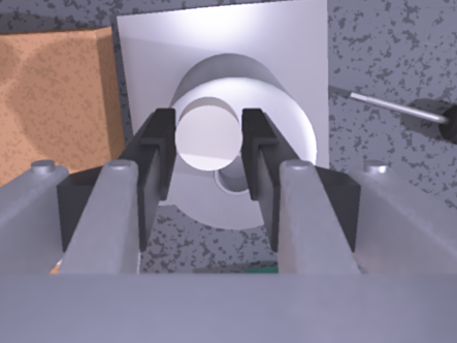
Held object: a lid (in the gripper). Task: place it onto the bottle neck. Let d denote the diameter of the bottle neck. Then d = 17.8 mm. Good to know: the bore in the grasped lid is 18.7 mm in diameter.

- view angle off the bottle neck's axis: 22°
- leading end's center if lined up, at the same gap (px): (237, 174)
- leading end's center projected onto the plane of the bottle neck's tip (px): (208, 125)
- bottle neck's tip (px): (237, 174)
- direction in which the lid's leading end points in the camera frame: [0.00, -0.27, 0.96]
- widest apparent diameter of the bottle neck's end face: 47 px
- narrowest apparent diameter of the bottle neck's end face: 44 px
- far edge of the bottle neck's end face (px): (238, 196)
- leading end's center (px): (208, 126)
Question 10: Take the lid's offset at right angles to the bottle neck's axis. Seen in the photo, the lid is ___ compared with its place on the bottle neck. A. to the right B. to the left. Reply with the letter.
B
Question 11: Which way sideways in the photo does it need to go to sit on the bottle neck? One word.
right
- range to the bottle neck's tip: 16.8 cm
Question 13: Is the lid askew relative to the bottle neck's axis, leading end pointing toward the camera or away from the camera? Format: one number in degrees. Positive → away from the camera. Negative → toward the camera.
1
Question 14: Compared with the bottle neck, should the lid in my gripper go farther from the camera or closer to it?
It should go farther from the camera.
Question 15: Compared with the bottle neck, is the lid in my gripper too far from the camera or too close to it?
It's too close to the camera.
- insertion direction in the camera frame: [0.01, -0.29, 0.96]
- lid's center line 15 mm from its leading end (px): (208, 137)
